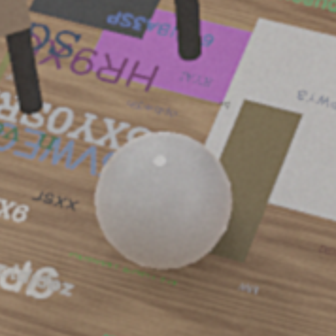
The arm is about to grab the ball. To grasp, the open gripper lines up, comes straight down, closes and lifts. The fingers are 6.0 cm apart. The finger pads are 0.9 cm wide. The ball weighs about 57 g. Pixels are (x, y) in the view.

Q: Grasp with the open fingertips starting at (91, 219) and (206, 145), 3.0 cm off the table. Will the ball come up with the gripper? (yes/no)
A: yes
